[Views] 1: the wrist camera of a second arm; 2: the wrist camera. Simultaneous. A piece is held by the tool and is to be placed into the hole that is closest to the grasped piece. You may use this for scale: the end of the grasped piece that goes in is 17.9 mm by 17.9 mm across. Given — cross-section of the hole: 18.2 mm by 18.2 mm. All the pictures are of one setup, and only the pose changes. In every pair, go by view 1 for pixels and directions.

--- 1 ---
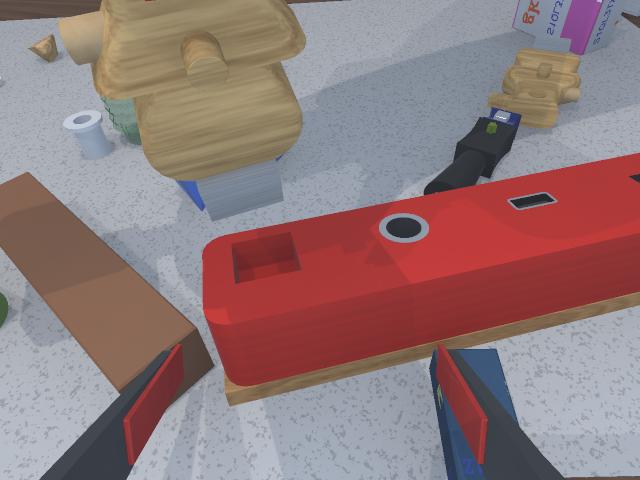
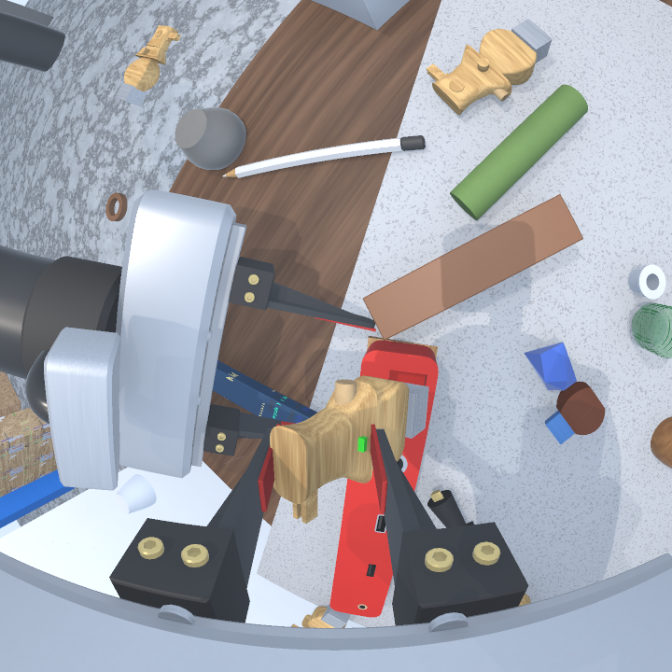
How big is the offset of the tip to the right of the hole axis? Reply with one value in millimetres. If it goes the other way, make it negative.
-2
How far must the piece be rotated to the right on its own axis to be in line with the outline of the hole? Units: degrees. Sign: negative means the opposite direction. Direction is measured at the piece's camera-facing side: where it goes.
-5
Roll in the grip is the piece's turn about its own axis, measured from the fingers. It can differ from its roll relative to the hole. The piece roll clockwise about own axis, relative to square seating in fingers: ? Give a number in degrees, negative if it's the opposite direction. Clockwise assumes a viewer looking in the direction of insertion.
2
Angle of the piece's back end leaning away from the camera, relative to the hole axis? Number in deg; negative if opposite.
-26

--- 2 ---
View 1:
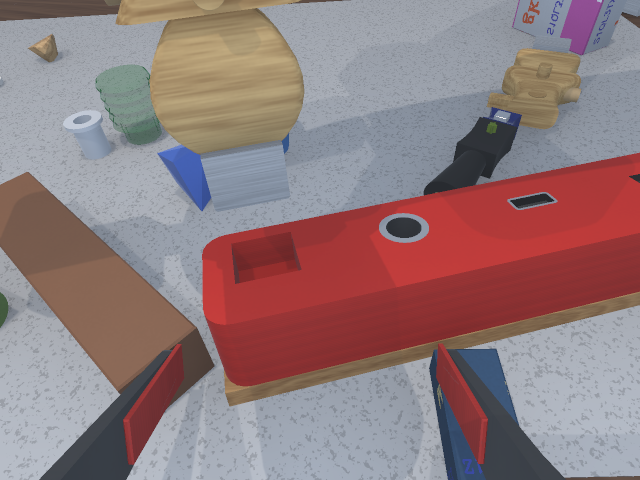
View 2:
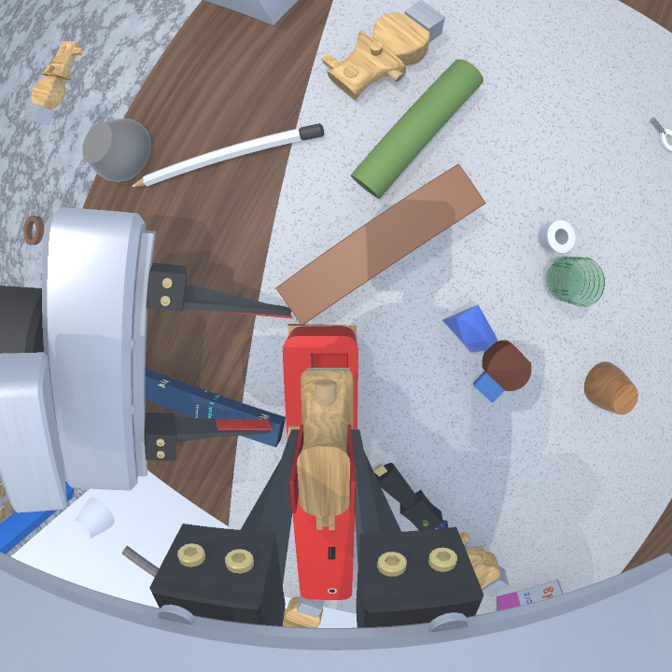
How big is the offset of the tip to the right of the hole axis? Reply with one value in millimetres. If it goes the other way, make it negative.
0
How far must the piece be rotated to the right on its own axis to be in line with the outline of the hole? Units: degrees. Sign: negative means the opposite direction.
0
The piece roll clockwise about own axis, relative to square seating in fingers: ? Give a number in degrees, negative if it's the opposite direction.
0
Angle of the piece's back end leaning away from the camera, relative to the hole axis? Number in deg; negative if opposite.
0
